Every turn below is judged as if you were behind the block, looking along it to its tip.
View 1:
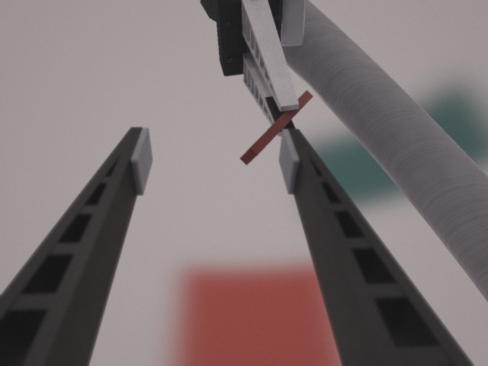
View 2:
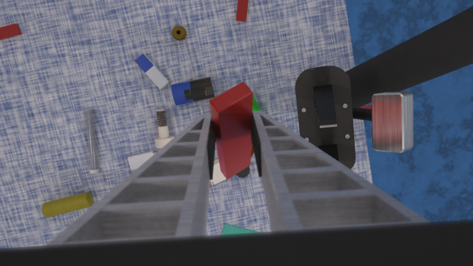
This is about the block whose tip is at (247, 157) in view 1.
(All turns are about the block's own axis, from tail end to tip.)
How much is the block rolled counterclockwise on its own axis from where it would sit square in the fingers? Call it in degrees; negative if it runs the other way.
31

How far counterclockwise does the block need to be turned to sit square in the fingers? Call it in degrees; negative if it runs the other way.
-31
